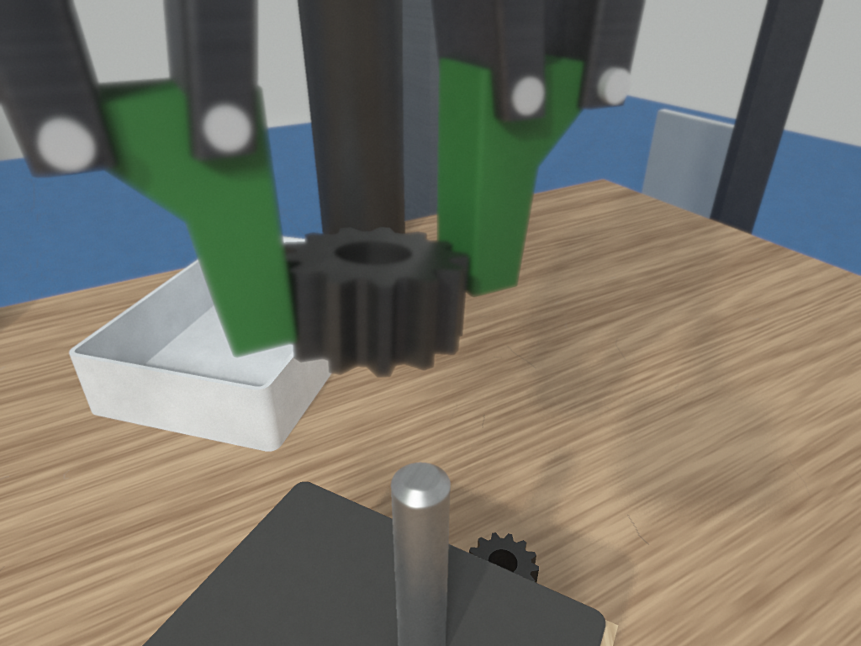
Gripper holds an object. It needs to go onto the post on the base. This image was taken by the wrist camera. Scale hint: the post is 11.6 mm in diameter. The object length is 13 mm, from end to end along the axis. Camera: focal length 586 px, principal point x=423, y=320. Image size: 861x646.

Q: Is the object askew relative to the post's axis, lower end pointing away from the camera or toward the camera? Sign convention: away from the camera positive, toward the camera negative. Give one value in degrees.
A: -7.1
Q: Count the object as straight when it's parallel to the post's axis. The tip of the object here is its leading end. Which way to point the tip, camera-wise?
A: Away from the camera.
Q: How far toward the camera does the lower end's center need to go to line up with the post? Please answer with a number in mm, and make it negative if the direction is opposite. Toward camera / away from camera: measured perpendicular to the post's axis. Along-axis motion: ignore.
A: -1.6
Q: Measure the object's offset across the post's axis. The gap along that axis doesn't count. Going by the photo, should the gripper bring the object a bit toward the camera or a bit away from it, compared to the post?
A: A bit away from the camera, 1.6 mm.
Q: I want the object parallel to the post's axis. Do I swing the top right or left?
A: left
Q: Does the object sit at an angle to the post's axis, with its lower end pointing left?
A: yes
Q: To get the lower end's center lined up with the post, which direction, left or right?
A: right
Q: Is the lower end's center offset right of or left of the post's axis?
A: left
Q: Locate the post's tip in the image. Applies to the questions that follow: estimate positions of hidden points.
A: x=420, y=476
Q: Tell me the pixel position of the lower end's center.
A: x=372, y=332
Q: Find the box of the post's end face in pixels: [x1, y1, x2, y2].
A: [401, 462, 440, 491]
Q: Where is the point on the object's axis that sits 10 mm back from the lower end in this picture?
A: x=373, y=273
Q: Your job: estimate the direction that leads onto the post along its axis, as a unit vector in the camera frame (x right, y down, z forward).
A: [0.00, 0.85, 0.52]
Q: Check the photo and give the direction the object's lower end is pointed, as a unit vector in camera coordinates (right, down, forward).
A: [-0.04, 0.91, 0.41]
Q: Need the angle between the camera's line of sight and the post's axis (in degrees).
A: 43.7 degrees
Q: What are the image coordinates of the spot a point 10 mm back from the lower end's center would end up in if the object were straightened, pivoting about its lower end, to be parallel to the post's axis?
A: x=369, y=276
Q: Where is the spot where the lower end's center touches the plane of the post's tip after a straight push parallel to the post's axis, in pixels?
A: x=381, y=484
